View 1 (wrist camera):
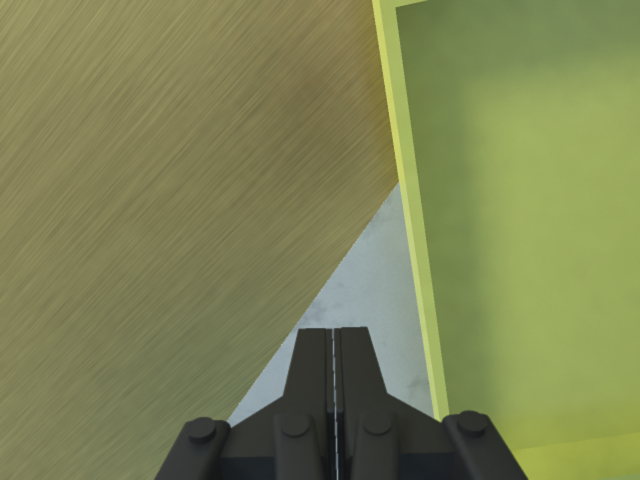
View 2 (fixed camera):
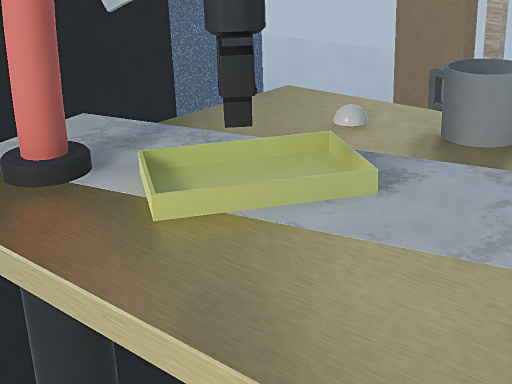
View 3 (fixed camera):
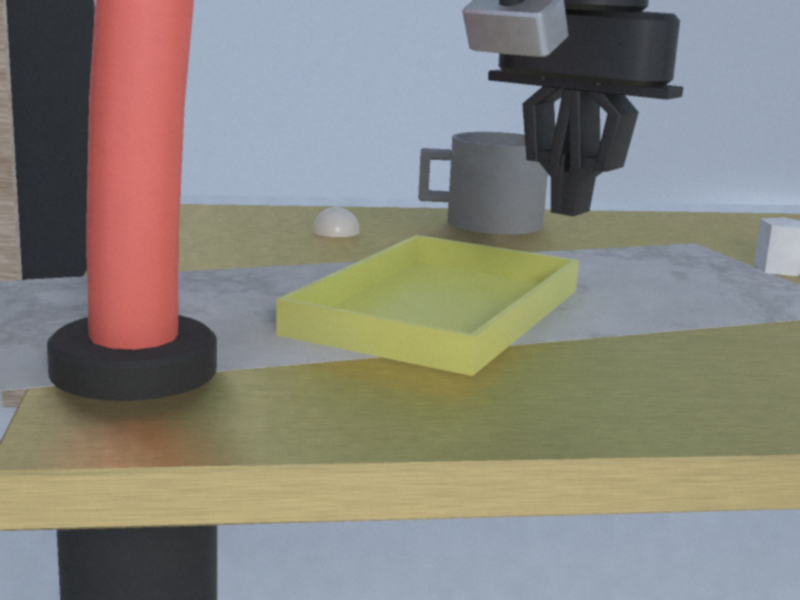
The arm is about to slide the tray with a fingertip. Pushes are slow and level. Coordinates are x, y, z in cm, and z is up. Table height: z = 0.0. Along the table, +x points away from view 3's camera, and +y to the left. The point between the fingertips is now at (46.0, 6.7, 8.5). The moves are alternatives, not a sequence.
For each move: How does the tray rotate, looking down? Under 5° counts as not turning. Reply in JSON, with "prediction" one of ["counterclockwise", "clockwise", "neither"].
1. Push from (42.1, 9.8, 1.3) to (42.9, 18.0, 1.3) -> {"prediction": "clockwise"}
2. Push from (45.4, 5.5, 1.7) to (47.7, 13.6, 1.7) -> {"prediction": "clockwise"}
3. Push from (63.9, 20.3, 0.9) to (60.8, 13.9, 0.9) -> {"prediction": "clockwise"}
